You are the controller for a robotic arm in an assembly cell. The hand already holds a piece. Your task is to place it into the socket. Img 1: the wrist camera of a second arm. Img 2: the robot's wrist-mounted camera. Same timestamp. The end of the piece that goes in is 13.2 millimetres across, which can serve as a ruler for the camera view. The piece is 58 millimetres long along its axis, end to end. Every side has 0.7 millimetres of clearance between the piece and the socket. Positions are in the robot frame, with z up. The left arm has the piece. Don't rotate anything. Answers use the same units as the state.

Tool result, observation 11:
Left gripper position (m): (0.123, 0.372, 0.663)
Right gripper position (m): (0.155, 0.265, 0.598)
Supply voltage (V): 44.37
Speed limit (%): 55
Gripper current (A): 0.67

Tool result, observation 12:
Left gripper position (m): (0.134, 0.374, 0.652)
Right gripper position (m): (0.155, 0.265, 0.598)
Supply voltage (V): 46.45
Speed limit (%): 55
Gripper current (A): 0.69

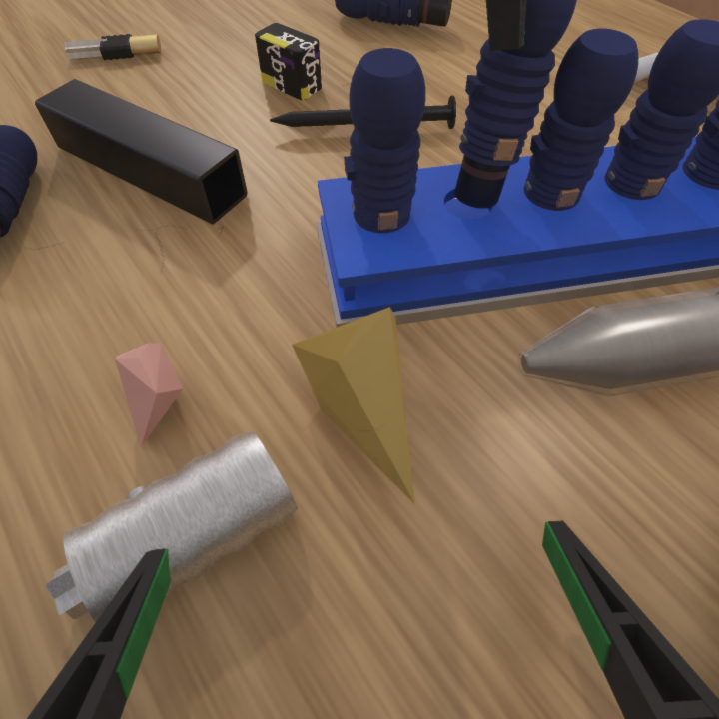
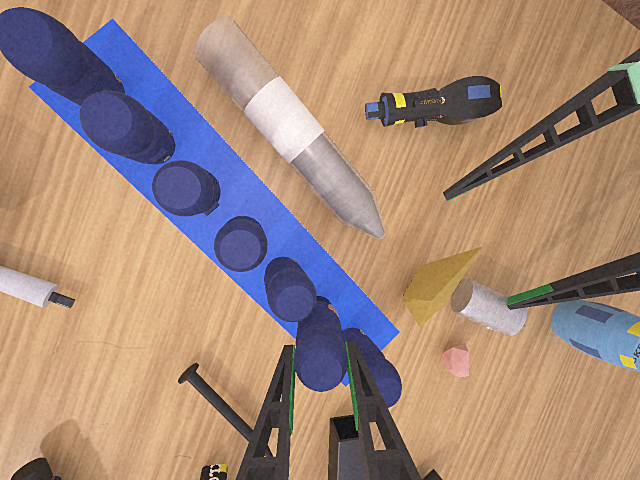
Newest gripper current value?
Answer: 0.69 A

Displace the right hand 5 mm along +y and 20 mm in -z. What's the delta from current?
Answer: (0.000, 0.005, -0.020)
